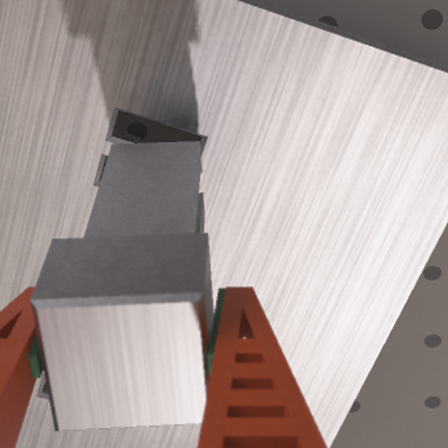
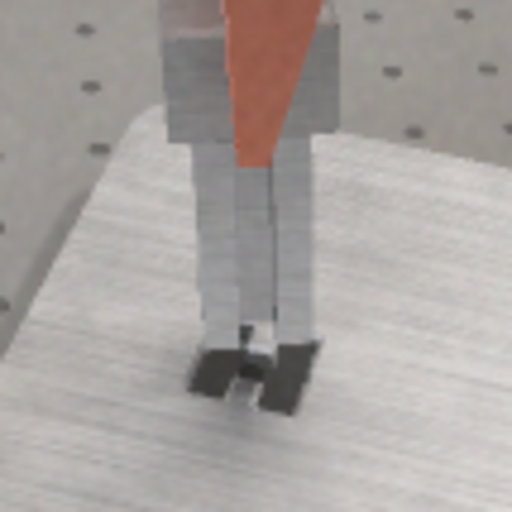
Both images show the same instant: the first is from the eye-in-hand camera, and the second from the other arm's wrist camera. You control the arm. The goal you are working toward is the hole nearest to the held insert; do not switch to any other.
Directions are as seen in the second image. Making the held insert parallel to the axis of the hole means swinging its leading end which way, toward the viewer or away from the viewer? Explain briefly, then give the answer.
If it were straight, the held insert would be seen about 46° from end-on
It's seen about 50° from end-on
Its back end leans 50 - 46 = 4° away from the viewer, so its leading end points toward the viewer
Answer: away

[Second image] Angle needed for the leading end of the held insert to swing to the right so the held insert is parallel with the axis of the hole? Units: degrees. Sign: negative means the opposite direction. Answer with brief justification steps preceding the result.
Leading end at (254, 311)
20 mm back along its center line: (251, 220)
If it were straight, that would be at (260, 225)
The difference has a component of 9.2 px to the left
At about 6.03 px/mm, that's 9.2 / 6.03 = 1.5 mm
Its back end leans asin(1.5 / 20) = 4° that way, so its leading end points to the right
Answer: -4

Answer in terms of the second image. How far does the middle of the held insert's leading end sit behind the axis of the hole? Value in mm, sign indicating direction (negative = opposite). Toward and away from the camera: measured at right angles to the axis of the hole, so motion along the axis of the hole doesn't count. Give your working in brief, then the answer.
The second image: leading end at (254, 311), hole at (254, 362)
The first image: leading end at (159, 181), hole at (149, 161)
Let g be the gap along the axis, d the offset away from the second image's camera, and s the offset to the right in the second image
s ≈ -0.5 mm
In the second image it looks 8.8 mm out along the axis: 0.7 g + 0.72 d = 8.8
In the first image it looks 3.3 mm across the axis (right is positive): 0.97 d + 0.23 s = 3.3
Solving: g = 9.0 mm, d = 3.5 mm
Answer: 3.5

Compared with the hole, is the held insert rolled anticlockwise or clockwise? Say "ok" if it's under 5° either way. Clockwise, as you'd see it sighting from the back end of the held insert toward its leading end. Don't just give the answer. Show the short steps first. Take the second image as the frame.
Across its leading end, its midline runs from (201, 315) to (307, 308)
Matched to the hole, that would run from (203, 304) to (305, 319)
So it's rolled about 20° anticlockwise
Answer: anticlockwise

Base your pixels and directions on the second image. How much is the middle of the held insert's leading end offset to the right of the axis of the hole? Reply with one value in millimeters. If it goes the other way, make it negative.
-0.5
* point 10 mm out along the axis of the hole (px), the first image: (142, 184)
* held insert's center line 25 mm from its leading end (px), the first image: (149, 240)
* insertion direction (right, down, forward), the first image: [0.00, -0.54, 0.84]
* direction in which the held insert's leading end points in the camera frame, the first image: [-0.07, -0.48, 0.87]
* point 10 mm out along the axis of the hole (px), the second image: (256, 321)
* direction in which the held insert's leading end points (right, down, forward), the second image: [0.01, 0.69, 0.73]
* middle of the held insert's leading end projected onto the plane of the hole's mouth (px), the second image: (252, 347)
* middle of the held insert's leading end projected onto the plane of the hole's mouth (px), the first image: (165, 161)

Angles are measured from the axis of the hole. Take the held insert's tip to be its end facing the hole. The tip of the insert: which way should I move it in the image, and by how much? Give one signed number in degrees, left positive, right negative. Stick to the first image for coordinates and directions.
-3°
